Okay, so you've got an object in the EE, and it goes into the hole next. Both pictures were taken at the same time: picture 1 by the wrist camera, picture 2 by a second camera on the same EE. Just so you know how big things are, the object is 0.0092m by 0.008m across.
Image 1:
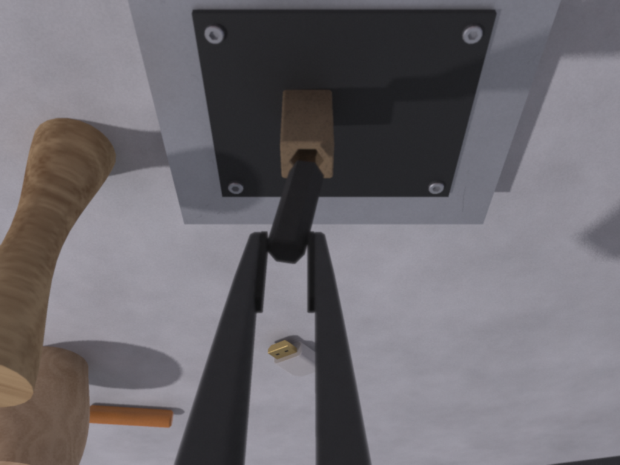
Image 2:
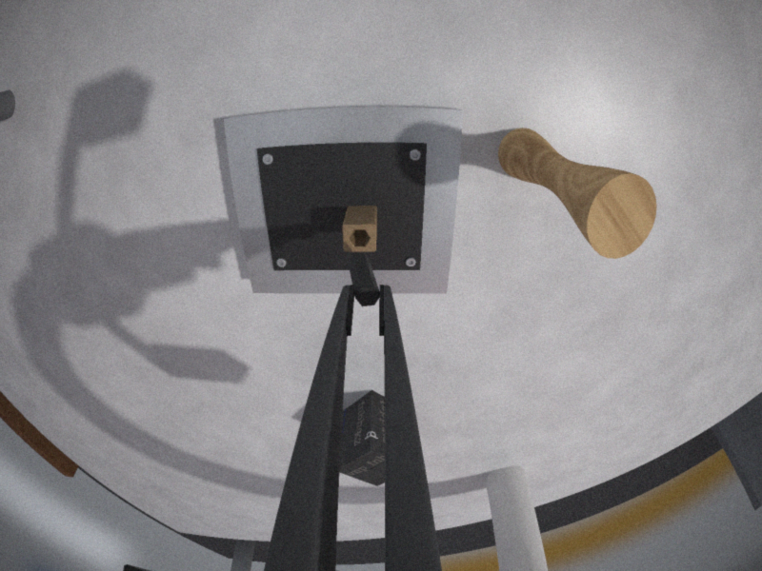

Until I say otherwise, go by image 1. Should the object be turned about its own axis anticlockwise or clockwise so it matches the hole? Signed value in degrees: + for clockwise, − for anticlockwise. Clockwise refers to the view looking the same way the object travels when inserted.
0
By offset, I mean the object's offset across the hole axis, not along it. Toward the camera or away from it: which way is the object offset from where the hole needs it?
Toward
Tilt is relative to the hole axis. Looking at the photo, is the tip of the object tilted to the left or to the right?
To the right.
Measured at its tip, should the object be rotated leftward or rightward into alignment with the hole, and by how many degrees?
Leftward, 10°
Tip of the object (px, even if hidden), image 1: (306, 172)
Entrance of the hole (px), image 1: (307, 161)
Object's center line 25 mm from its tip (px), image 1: (286, 244)
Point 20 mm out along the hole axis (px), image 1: (306, 213)
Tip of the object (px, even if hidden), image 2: (358, 260)
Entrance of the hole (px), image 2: (359, 238)
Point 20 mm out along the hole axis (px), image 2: (356, 260)
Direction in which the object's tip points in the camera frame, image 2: [-0.18, -0.53, 0.83]
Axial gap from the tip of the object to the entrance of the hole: 10.5 mm
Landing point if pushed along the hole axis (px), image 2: (359, 249)
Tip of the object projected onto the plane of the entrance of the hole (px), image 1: (307, 146)
